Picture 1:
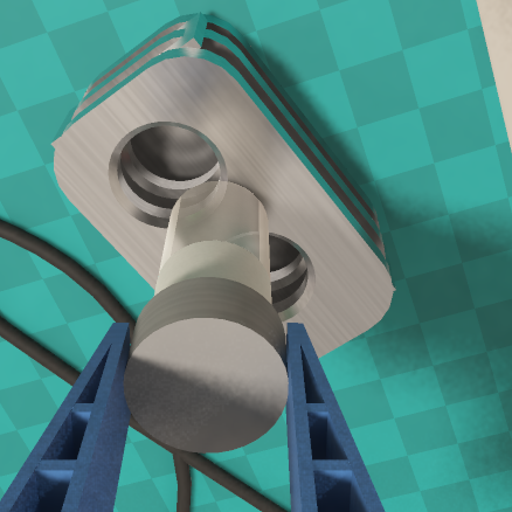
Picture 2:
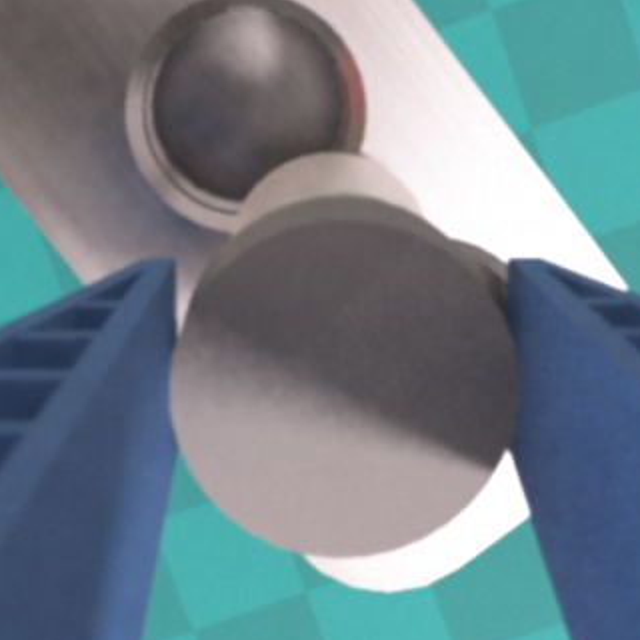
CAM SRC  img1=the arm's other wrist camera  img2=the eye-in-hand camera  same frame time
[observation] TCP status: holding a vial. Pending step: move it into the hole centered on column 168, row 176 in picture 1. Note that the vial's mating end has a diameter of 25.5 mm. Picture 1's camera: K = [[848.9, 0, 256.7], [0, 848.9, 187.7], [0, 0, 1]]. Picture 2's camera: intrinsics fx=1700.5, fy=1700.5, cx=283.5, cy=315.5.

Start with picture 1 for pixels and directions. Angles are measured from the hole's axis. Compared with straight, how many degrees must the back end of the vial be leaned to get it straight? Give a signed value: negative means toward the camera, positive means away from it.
+3°
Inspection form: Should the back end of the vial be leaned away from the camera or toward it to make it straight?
The back end should be leaned 3° away from the camera.
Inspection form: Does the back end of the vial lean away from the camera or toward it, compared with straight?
The back end leans 3° toward the camera.
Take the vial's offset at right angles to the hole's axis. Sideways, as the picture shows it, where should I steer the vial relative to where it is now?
Further left
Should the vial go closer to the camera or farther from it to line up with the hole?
Closer
